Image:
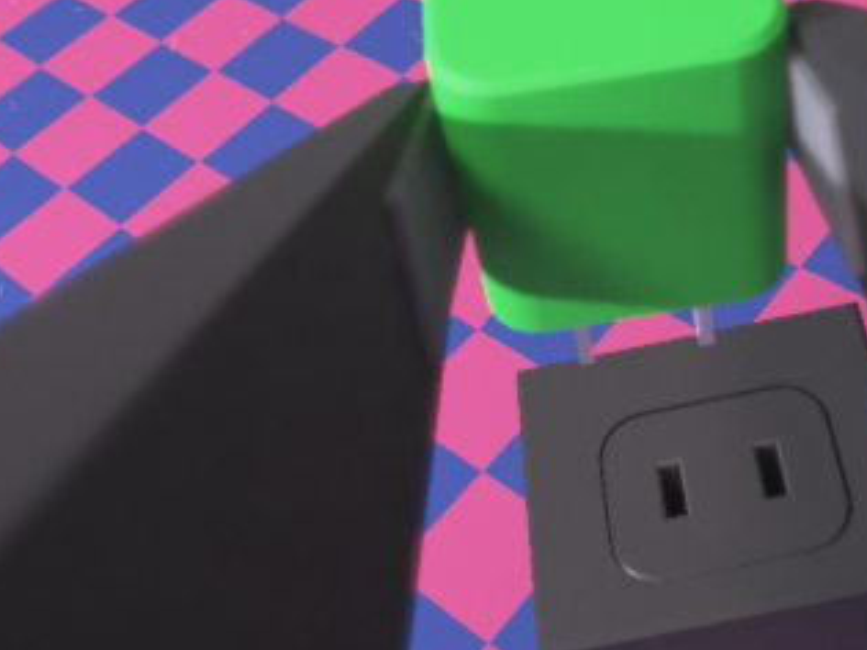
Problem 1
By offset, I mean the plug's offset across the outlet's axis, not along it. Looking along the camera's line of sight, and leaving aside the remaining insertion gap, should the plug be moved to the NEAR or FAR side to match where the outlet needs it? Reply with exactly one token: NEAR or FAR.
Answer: FAR

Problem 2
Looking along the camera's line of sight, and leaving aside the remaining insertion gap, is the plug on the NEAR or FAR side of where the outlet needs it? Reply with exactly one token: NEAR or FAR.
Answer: NEAR

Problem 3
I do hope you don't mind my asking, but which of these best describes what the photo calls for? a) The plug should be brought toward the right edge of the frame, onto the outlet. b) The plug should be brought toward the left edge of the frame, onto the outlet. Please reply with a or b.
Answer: a

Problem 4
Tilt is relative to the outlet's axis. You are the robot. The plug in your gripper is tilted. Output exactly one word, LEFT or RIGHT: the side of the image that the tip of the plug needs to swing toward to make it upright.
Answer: RIGHT

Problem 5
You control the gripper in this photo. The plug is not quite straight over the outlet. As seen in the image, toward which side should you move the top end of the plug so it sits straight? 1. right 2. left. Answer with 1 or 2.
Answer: 2

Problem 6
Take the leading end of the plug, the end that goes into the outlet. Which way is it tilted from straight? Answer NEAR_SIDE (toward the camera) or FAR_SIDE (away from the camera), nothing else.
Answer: FAR_SIDE

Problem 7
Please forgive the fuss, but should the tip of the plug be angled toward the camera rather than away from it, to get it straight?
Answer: Yes
